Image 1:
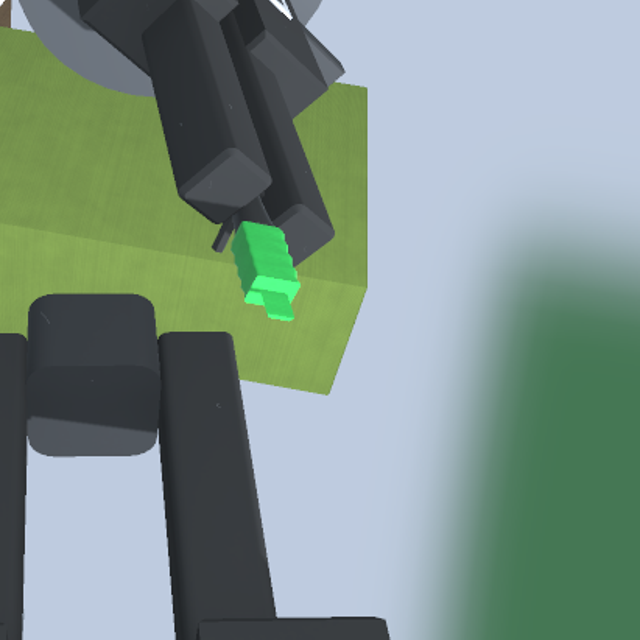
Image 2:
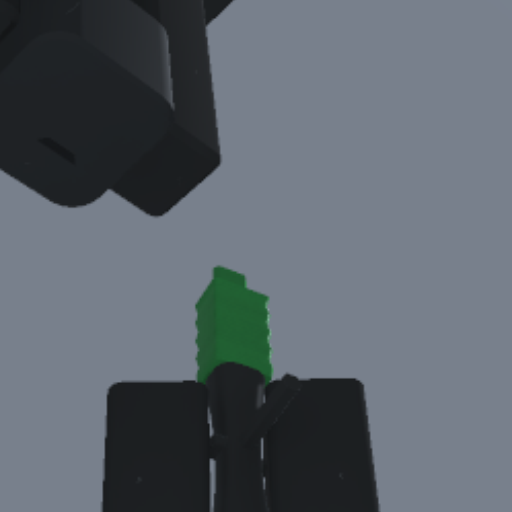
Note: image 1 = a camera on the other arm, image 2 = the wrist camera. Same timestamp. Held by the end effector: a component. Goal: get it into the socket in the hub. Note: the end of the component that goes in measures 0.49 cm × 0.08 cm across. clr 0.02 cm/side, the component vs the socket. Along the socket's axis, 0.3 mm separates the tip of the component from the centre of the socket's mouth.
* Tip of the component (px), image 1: (280, 317)
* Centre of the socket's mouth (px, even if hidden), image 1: (99, 324)
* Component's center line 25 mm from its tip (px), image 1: (250, 219)
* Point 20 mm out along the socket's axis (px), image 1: (96, 243)
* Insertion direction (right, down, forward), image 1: [0.03, 0.71, -0.71]
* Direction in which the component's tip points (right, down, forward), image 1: [0.09, 0.71, -0.70]
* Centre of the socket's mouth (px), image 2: (59, 149)
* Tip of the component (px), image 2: (230, 272)
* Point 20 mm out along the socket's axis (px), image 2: (58, 265)
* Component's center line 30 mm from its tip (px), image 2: (237, 442)
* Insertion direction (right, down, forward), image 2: [-0.10, -0.74, 0.67]
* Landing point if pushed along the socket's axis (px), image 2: (230, 270)
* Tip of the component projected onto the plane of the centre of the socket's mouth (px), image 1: (280, 319)

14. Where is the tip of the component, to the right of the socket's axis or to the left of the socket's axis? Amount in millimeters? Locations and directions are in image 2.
Right, 20 mm

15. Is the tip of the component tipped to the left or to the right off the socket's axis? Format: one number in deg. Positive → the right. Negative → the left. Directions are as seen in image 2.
+3

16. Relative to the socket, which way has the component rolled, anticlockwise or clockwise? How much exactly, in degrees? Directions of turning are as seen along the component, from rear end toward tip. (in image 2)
Anticlockwise, 16°

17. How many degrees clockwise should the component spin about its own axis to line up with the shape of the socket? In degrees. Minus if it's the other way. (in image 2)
+16

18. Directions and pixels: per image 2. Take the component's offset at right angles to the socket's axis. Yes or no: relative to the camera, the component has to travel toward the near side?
Yes

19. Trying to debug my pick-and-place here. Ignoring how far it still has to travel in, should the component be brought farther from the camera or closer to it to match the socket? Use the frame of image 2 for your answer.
Closer

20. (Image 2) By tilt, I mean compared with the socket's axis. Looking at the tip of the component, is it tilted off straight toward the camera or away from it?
Away

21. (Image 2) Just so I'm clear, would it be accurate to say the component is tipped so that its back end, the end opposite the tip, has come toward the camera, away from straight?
Yes
